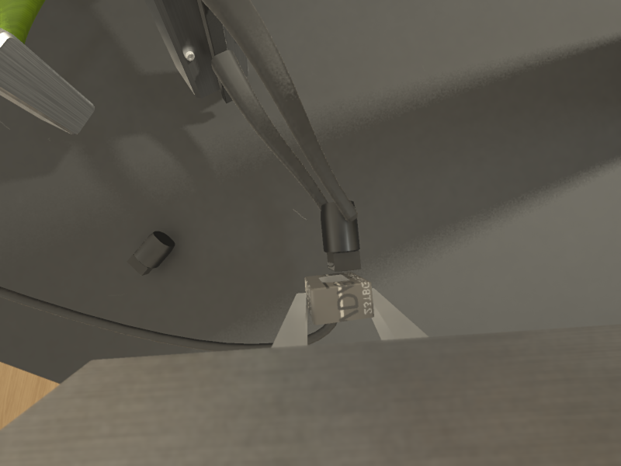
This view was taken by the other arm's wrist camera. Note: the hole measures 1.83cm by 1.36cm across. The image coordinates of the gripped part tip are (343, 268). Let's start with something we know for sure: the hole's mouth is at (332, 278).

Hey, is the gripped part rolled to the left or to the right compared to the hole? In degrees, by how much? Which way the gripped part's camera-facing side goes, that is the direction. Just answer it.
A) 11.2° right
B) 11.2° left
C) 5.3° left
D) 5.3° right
D

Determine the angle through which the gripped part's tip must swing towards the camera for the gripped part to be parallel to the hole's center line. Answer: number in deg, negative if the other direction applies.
0.0

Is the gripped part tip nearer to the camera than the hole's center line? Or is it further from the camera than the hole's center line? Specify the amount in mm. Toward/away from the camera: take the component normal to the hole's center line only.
Unclear from this view: somewhere between 7.0 mm nearer and 5.0 mm further. A closer look or another angle would help.

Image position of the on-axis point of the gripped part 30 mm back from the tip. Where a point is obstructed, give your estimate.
(337, 212)

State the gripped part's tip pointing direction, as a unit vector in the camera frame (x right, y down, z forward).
[0.09, 1.00, -0.01]

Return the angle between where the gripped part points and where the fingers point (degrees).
28.3°

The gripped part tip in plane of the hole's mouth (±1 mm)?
no

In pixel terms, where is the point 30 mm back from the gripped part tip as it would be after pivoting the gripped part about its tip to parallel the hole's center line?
(337, 212)

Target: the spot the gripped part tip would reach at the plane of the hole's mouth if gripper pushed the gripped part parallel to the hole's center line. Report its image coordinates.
(343, 277)
